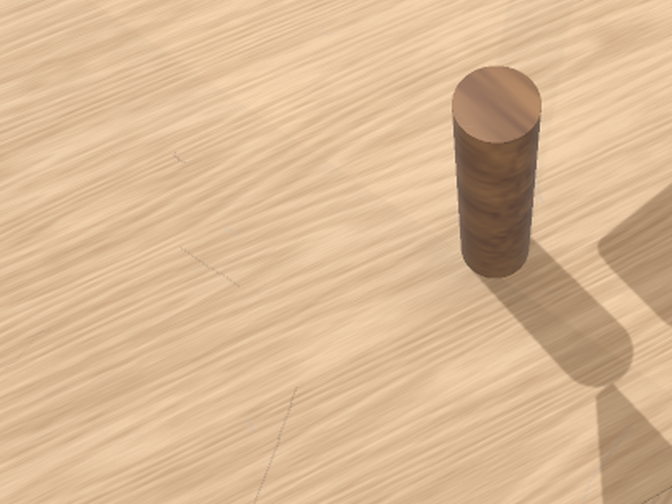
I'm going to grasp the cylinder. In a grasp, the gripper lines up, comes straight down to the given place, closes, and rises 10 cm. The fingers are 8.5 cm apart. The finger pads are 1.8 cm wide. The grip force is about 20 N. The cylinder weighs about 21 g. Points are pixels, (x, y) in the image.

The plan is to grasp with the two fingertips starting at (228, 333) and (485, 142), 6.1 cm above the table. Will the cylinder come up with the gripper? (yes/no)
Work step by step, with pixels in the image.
Way in: a finger hits the cylinder at (507, 112).
Answer: no
